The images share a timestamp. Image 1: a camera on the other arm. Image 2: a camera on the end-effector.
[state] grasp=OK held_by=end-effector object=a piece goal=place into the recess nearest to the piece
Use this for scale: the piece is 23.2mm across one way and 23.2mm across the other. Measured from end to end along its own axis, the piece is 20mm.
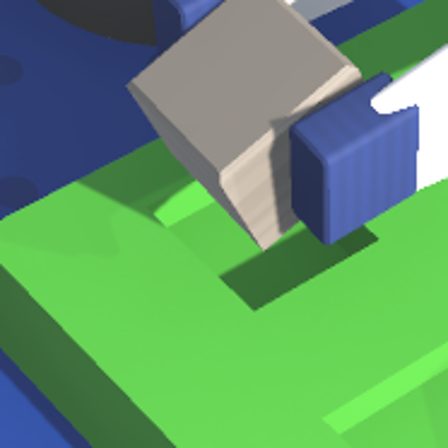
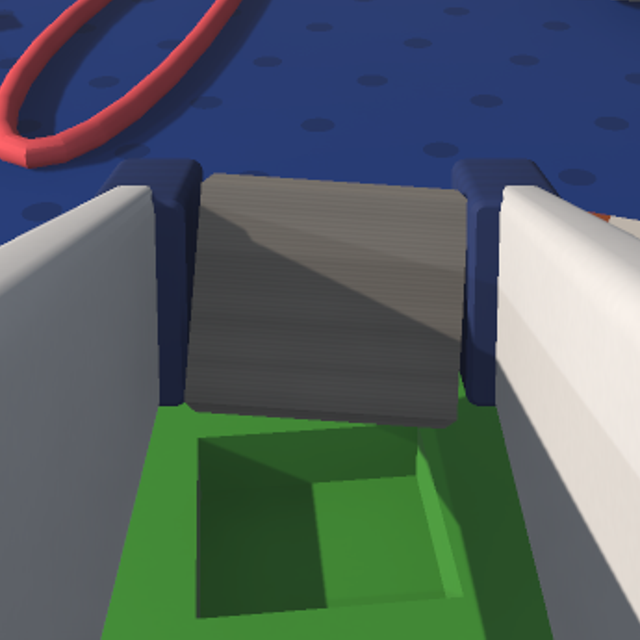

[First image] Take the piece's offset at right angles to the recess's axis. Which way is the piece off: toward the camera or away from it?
Away from the camera, 0.7 mm.
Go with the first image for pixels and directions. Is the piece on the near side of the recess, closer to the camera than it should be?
No
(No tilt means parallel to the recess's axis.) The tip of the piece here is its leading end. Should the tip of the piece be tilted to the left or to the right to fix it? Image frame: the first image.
The tip should be tilted to the left.
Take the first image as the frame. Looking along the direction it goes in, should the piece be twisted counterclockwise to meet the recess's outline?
Yes.
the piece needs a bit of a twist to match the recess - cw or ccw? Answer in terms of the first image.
ccw
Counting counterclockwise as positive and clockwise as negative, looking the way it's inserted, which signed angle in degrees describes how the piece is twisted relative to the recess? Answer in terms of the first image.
-6°
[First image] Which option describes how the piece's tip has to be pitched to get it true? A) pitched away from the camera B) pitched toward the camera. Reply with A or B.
B
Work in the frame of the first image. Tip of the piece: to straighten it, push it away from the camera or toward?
Toward
